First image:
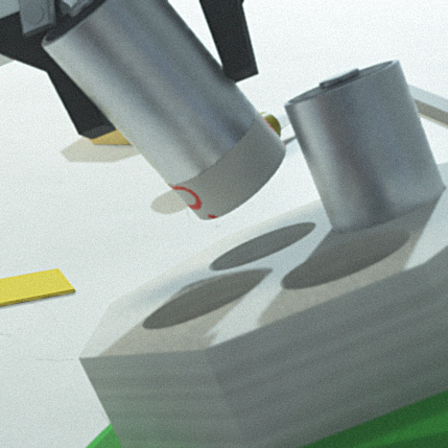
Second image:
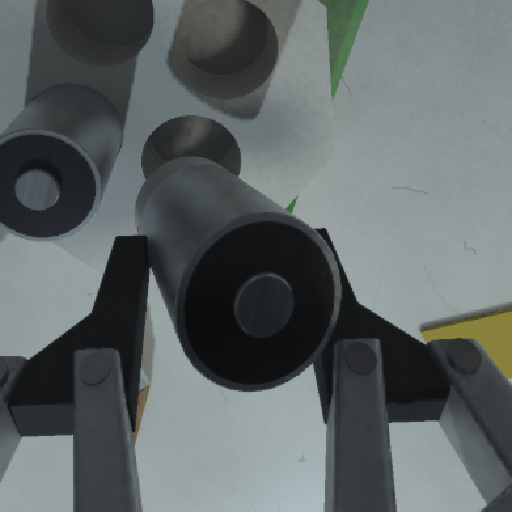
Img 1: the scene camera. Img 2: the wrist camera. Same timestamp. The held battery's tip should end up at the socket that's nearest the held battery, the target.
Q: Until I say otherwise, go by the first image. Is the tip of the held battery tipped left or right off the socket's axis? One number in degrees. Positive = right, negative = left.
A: +17
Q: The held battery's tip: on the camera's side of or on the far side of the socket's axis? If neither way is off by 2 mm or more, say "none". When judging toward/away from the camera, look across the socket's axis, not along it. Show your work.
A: The first image: tip at (242, 181), socket at (262, 245)
The second image: tip at (188, 210), socket at (191, 162)
Let g be the gap along the axis, d the offset away from the first image's camera, and s the offset to the right in the first image
s ≈ 1.5 mm
In the first image it looks 15.3 mm out along the axis: 0.98 g + 0.19 d = 15.3
In the second image it looks 11.4 mm out along the axis: 0.45 g + 0.86 d + 0.23 s = 11.4
Solving: g = 14.6 mm, d = 5.2 mm
So: Far side
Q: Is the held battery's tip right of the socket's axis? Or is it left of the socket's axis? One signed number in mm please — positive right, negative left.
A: +1.5
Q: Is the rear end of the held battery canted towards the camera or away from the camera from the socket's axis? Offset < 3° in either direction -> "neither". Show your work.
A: If it were straight, the held battery would be seen about 83° from end-on
It's seen about 71° from end-on
Its rear end leans 83 - 71 = 12° towards the camera, so its tip points away from the camera
So: Towards
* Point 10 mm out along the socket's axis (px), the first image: (245, 205)
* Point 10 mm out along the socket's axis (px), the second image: (190, 180)
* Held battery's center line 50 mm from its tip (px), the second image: (262, 302)
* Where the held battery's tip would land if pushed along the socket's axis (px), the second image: (190, 180)
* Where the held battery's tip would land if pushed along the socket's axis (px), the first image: (266, 239)
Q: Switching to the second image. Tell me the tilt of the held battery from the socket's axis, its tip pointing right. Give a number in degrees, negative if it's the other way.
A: -13
